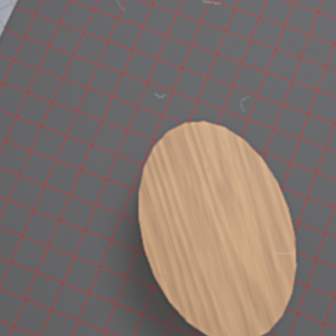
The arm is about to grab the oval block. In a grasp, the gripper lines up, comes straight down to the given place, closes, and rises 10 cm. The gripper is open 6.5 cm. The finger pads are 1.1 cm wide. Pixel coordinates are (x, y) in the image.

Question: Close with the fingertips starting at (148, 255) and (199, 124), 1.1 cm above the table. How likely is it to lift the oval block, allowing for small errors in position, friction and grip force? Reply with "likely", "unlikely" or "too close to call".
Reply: unlikely
